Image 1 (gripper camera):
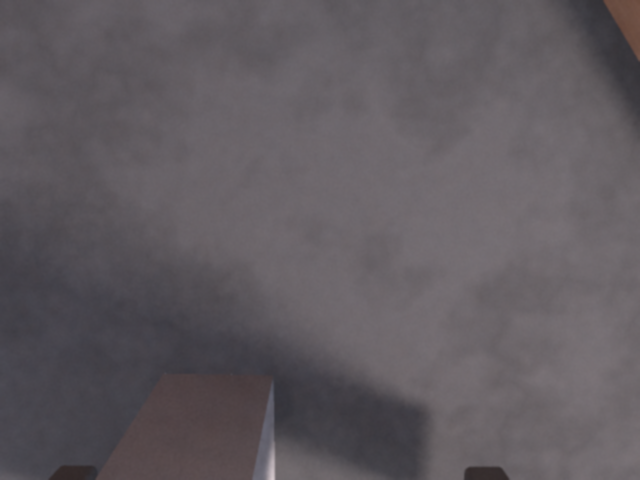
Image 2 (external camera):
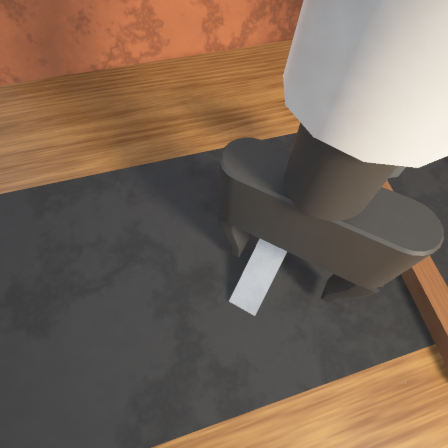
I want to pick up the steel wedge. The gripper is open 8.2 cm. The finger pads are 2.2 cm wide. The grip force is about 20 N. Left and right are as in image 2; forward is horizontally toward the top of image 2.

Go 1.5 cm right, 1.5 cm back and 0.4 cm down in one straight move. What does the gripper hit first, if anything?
The steel wedge
